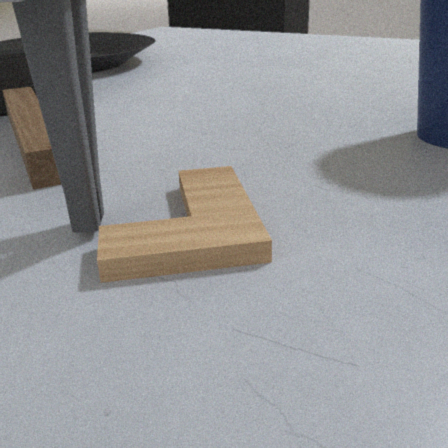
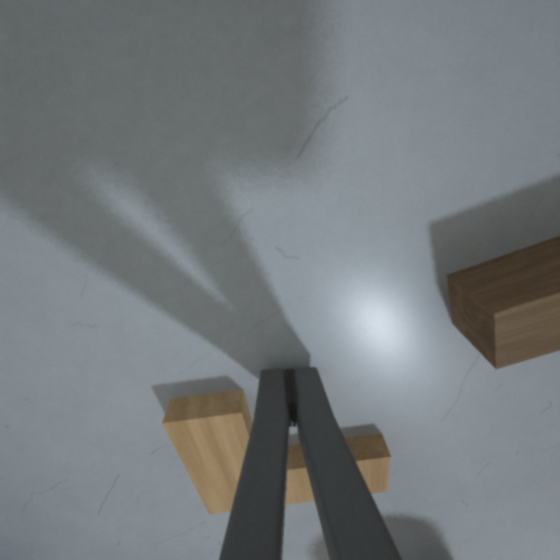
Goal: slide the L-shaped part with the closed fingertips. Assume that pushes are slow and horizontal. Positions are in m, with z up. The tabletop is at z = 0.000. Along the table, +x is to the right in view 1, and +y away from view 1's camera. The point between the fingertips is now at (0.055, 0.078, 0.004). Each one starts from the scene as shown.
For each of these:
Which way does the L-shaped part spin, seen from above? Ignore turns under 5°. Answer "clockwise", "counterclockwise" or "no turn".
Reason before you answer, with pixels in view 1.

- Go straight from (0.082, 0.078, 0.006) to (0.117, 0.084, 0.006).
Center of mass: (198, 221)
Path: (142, 216) to (217, 208)
Looking along the push, its line passes 0.009 m left of the center of mass.
Pushing on the left turns it clockwise.
Answer: clockwise

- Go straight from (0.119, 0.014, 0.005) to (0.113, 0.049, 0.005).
Center of mass: (198, 221)
Path: (221, 296) to (207, 248)
The line of the push goes through the center of mass.
That leaves almost no lever to turn it.
Answer: no turn

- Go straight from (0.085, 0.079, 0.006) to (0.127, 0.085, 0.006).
Center of mass: (198, 221)
Path: (149, 214) to (238, 207)
Looking along the push, its line passes 0.009 m left of the center of mass.
Pushing on the left turns it clockwise.
Answer: clockwise

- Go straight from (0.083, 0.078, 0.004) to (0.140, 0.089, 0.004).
Center of mass: (198, 221)
Path: (146, 220) to (264, 208)
Looking along the push, its line passes 0.009 m left of the center of mass.
Pushing on the left turns it clockwise.
Answer: clockwise

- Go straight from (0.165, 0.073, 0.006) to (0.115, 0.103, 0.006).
Center of mass: (198, 221)
Path: (319, 218) to (213, 194)
Looking along the push, its line passes 0.029 m right of the center of mass.
Pushing on the right turns it counterclockwise.
Answer: counterclockwise

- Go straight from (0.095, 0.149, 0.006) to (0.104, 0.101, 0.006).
Center of mass: (198, 221)
Path: (181, 162) to (191, 195)
The line of the push goes through the center of mass.
That leaves almost no lever to turn it.
Answer: no turn

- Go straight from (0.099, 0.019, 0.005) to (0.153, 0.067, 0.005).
Center of mass: (198, 221)
Path: (166, 287) to (294, 225)
Looking along the push, its line passes 0.034 m right of the center of mass.
Pushing on the right turns it counterclockwise.
Answer: counterclockwise

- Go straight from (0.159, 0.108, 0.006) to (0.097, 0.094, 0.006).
Center of mass: (198, 221)
Path: (297, 188) to (177, 201)
Looking along the push, its line passes 0.023 m right of the center of mass.
Pushing on the right turns it counterclockwise.
Answer: counterclockwise
